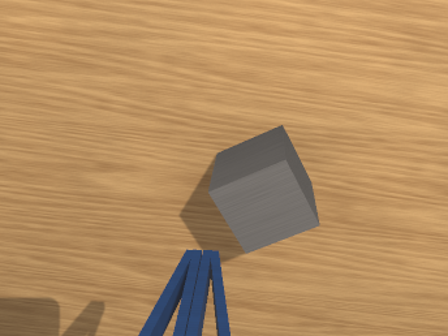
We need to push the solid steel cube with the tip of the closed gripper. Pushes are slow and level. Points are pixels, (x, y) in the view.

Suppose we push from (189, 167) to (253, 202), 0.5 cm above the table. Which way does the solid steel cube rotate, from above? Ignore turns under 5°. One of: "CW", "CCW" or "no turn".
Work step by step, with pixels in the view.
In the view, it goes mostly right.
The center of mass is at (265, 187). Projected to the push's height, it's at (265, 172).
The push's line passes below the center of mass.
Pushing right, below the center of mass, turns it counterclockwise.
Answer: CCW
